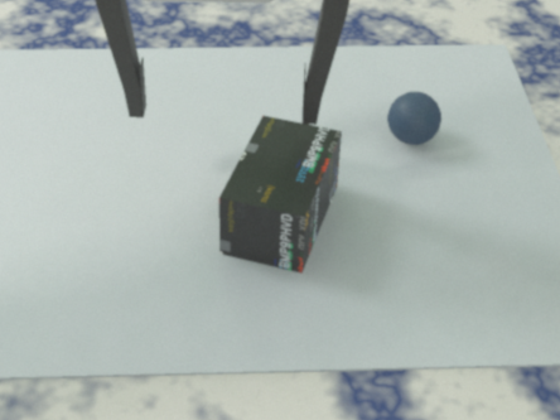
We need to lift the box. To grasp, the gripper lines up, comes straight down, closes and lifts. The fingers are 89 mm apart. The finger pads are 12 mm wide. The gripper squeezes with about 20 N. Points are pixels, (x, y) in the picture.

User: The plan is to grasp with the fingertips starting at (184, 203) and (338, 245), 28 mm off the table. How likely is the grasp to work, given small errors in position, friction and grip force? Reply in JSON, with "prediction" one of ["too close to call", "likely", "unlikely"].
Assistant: {"prediction": "likely"}
